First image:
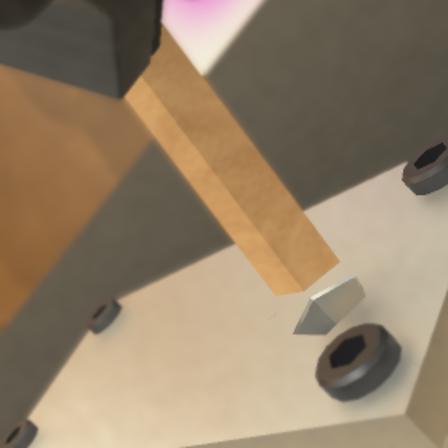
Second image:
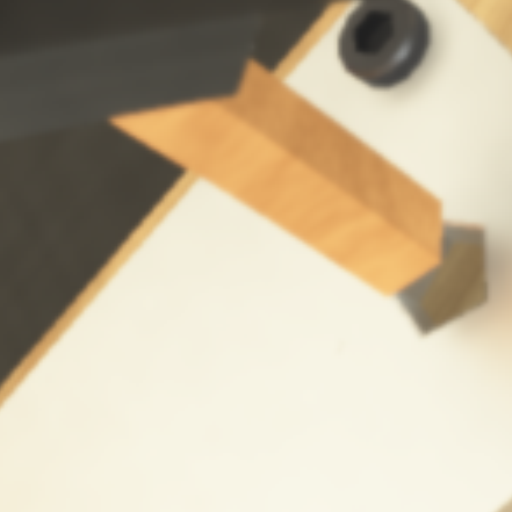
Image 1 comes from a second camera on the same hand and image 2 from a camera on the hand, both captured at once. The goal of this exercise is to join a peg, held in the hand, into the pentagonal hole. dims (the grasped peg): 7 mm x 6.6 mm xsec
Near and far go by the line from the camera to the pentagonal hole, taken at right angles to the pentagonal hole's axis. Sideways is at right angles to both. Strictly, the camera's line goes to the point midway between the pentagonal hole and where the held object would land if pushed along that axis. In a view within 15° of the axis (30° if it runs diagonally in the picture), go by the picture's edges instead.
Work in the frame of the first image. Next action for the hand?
Tilt the peg's rear end 6° left and 5° toward the camera, pivoting on its tip. Turn it 3° clockwise, as seen from its rear end. Move the peg 0.0007 m left. Then guide it straight in.
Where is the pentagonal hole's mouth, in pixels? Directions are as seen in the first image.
[329, 306]
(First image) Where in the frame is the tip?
[308, 273]
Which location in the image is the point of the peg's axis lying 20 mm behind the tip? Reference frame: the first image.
[180, 103]
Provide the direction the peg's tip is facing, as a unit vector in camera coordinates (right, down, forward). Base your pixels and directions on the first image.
[0.62, 0.77, 0.13]
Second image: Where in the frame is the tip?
[402, 243]
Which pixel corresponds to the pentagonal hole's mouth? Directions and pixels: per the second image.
[438, 273]
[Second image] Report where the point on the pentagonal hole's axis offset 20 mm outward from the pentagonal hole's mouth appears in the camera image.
[238, 158]
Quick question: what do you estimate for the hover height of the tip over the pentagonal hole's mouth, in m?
0.0037 m
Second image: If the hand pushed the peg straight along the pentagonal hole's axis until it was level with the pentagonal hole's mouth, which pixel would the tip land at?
[434, 262]
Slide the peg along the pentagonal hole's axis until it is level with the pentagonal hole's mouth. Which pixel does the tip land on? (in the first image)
[333, 300]
